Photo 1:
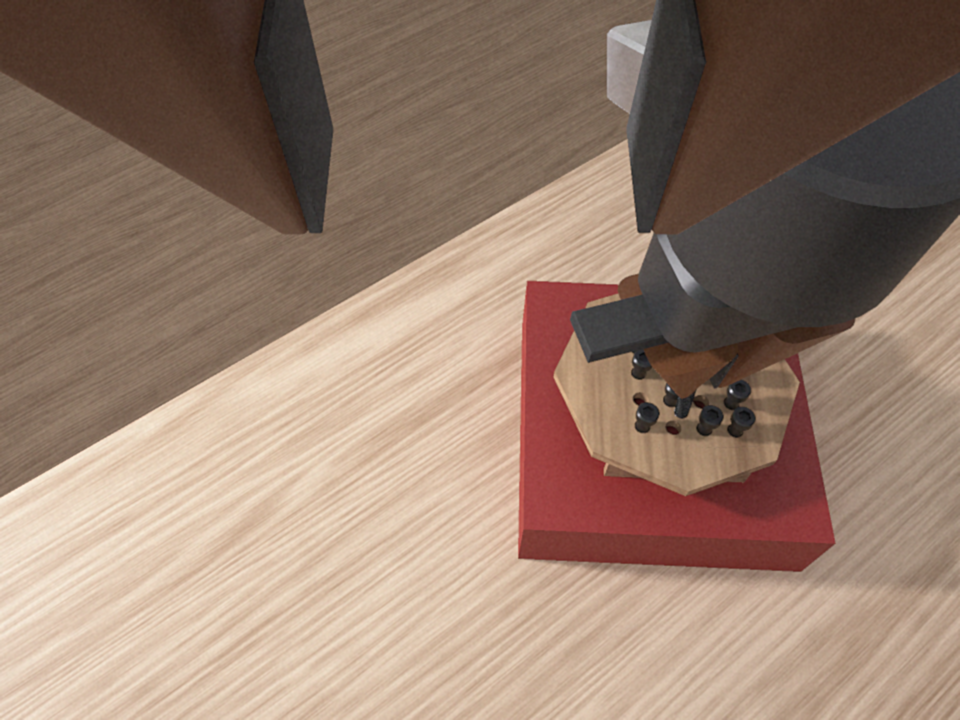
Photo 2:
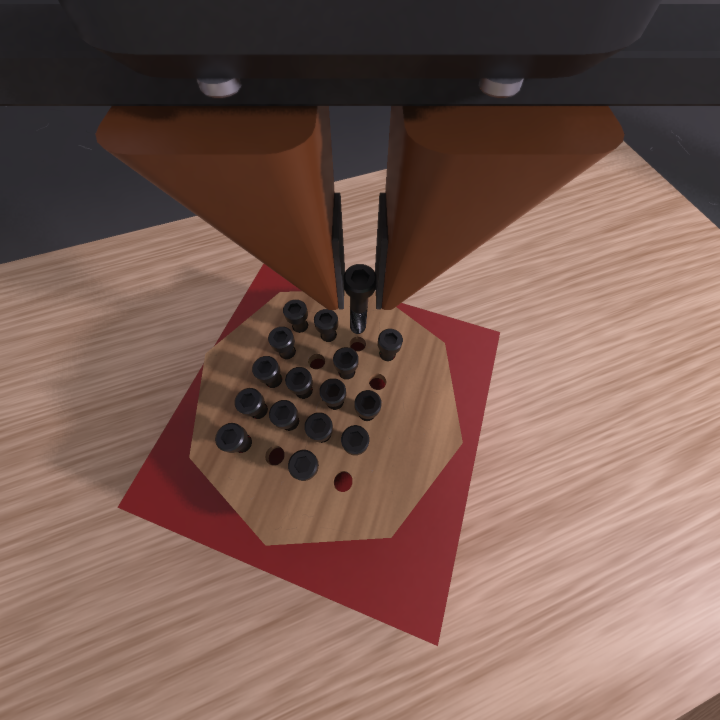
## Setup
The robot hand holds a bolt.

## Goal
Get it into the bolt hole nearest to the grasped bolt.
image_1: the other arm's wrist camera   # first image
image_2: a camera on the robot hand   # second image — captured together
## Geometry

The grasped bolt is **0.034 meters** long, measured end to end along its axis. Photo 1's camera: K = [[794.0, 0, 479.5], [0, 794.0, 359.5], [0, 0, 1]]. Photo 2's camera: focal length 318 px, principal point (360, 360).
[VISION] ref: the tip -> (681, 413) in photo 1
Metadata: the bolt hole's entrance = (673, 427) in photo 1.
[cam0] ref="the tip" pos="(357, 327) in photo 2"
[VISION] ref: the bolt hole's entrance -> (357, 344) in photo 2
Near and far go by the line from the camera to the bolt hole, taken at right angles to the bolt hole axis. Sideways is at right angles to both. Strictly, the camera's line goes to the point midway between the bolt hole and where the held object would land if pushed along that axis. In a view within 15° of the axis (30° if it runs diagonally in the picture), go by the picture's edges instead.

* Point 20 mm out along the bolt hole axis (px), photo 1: (684, 405)
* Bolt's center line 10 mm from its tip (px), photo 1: (685, 399)
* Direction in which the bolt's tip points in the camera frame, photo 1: [0.03, 0.60, 0.80]
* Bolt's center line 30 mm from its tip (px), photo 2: (359, 284)
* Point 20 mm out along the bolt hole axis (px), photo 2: (357, 319)
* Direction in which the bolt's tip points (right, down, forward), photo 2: [-0.02, 0.31, 0.95]
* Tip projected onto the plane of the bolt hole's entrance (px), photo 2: (357, 343)
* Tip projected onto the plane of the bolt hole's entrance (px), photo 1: (673, 428)

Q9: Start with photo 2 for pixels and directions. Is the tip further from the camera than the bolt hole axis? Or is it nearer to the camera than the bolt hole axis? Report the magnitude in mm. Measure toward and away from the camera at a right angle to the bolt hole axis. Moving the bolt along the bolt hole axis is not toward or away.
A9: Further, 0.3 mm

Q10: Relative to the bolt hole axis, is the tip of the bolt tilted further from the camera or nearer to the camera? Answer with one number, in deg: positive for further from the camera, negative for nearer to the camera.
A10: 6
